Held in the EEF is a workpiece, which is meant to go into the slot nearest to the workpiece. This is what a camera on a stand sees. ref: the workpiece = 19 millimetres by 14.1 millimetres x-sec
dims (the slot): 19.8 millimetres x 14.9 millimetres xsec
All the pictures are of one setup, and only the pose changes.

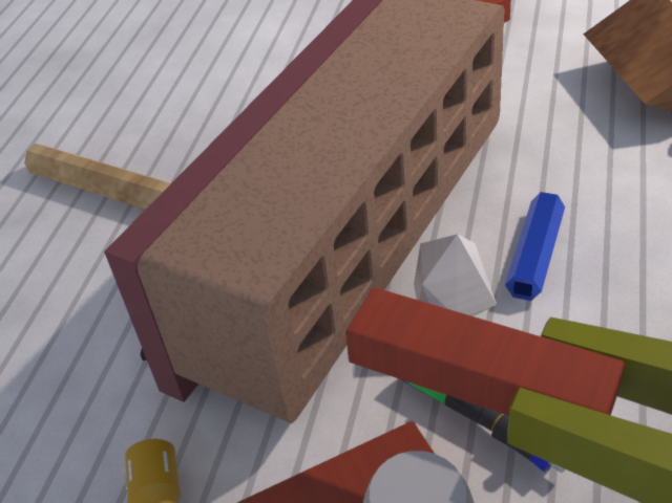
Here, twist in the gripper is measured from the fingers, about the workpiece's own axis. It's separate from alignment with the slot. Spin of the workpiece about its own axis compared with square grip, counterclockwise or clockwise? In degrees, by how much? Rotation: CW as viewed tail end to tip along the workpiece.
0°
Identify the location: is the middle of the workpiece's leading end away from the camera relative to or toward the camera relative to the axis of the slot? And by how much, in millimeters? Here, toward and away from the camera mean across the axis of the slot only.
toward, 4.5 mm

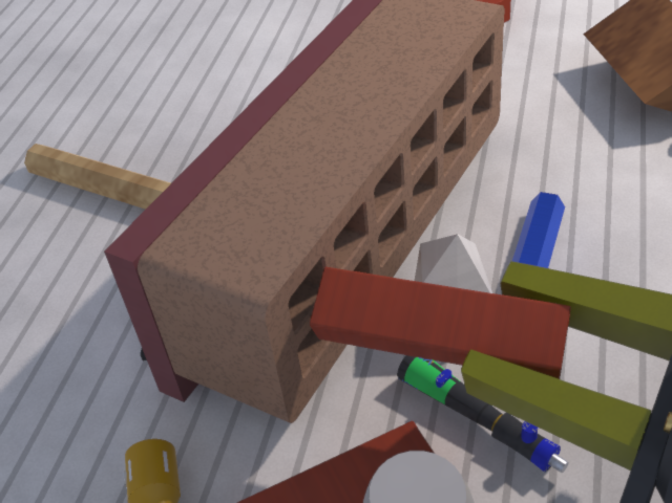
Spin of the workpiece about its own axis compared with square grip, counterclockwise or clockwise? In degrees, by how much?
counterclockwise, 7°
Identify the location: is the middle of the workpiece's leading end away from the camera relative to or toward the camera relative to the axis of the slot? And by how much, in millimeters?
away, 1.5 mm

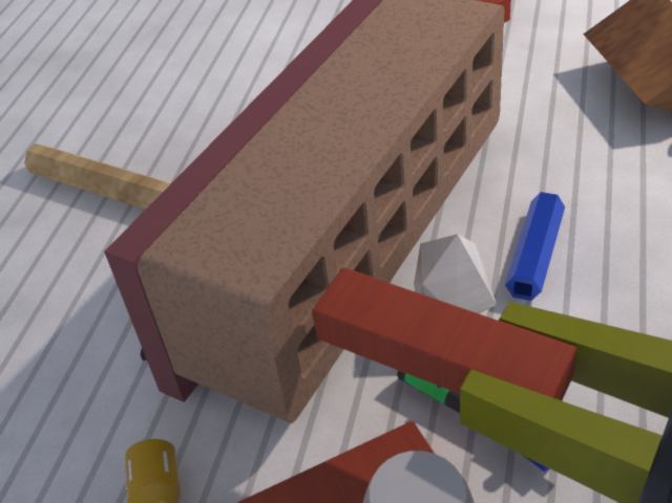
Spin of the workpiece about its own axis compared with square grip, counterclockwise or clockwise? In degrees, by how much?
counterclockwise, 4°
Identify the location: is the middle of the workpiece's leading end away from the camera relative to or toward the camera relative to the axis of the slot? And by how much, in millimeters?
0.0 mm

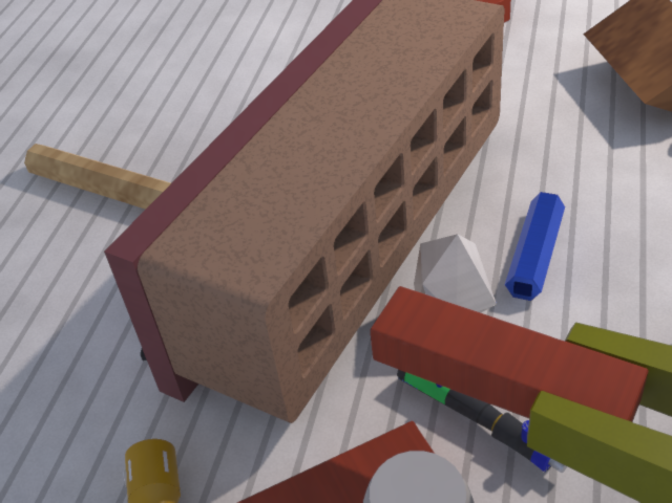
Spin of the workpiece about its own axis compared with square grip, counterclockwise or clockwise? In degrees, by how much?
counterclockwise, 3°
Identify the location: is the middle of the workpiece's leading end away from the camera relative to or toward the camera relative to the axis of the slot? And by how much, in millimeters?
away, 0.2 mm
